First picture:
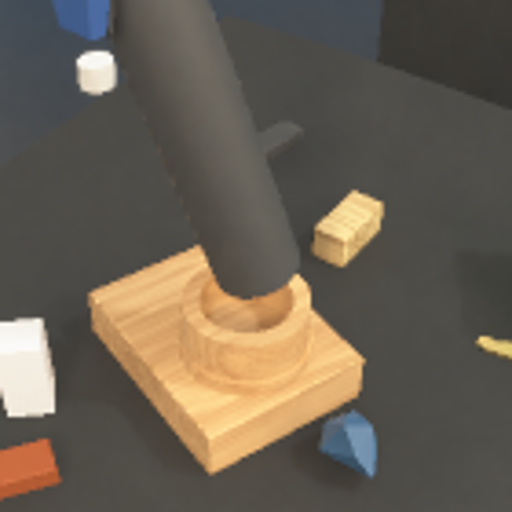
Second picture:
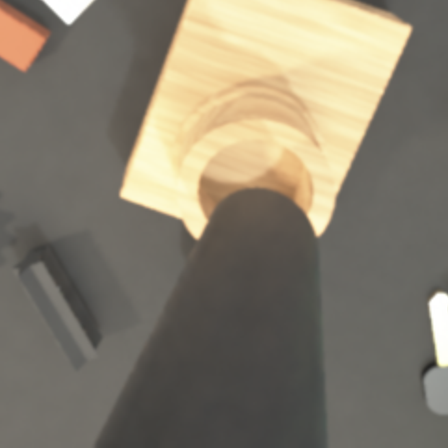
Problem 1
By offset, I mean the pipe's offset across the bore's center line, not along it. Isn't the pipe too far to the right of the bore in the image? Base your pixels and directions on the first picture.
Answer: Yes
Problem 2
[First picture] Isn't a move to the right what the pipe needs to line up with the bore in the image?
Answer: No
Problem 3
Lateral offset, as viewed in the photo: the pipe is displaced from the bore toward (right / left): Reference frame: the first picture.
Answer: Right
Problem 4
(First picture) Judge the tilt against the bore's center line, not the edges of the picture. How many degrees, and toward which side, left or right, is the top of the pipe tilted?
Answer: 17 degrees, left
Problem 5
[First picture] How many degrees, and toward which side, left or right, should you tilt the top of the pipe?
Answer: 17 degrees, right
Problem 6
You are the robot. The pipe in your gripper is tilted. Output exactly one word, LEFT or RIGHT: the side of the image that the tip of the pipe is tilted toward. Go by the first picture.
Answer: RIGHT
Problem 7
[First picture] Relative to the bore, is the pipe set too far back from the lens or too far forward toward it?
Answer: Too far forward toward the lens, 3 mm.
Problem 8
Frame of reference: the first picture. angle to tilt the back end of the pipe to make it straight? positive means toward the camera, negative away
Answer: -2°
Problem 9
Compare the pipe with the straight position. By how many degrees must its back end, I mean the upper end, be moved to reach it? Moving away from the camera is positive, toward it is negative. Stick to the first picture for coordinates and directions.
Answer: +2°
